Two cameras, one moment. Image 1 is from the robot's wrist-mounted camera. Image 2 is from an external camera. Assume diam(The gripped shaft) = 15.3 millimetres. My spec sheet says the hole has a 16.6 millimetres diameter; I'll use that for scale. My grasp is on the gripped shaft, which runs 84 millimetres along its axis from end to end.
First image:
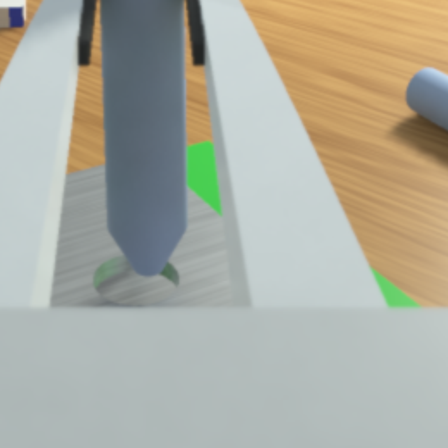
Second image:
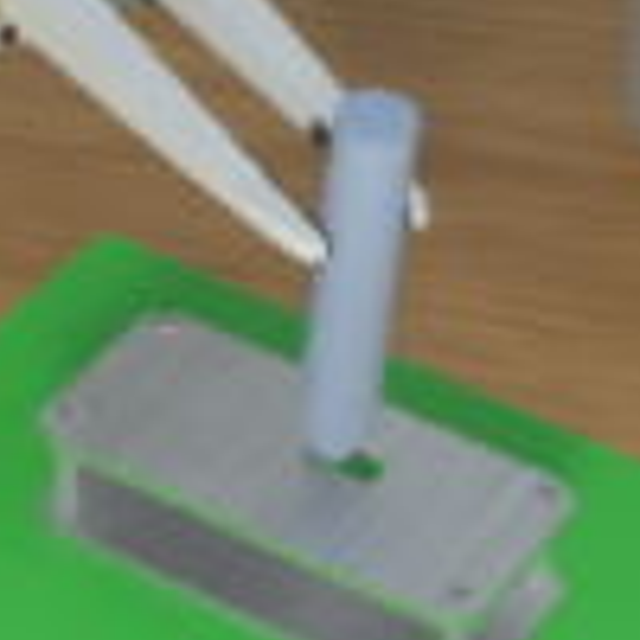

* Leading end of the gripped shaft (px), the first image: [148, 269]
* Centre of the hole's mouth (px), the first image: [136, 278]
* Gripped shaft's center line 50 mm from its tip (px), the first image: [142, 16]
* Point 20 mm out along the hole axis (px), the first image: [134, 184]
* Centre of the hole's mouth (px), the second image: [343, 460]
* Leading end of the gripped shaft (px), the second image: [332, 453]
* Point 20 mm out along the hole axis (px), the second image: [349, 381]
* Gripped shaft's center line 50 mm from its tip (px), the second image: [358, 258]
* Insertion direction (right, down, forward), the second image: [-0.06, 0.81, 0.58]
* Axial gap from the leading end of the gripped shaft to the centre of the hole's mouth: 2.4 mm
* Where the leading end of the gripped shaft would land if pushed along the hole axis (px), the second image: [331, 462]
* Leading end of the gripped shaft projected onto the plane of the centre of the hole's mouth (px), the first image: [148, 280]
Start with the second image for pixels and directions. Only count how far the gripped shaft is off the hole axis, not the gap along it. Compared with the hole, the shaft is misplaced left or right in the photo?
Left
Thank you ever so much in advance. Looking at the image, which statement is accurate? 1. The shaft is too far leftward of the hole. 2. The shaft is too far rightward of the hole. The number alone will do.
1
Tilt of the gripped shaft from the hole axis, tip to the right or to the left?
Left
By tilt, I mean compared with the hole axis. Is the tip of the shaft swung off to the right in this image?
No.
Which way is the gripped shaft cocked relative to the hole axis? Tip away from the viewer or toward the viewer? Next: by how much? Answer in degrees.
Away, 3°
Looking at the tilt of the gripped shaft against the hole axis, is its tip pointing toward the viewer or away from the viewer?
Away
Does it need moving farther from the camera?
Yes.
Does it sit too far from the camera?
No.
